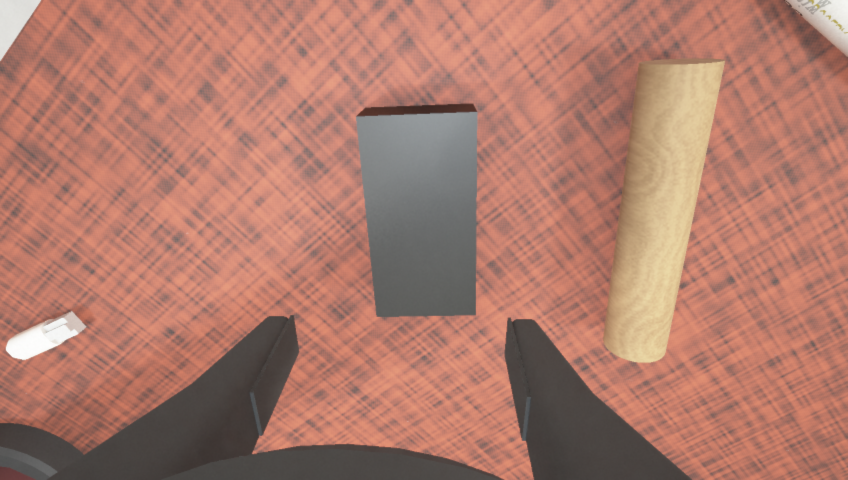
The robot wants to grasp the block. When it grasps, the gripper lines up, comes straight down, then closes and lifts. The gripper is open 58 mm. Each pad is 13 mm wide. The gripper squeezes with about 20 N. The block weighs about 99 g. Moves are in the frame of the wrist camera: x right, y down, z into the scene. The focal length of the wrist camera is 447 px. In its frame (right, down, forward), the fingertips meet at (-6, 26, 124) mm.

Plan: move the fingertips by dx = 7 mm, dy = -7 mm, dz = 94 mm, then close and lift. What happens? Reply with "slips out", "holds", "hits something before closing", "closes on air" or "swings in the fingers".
holds

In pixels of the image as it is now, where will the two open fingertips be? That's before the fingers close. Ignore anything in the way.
(365, 279) and (484, 280)
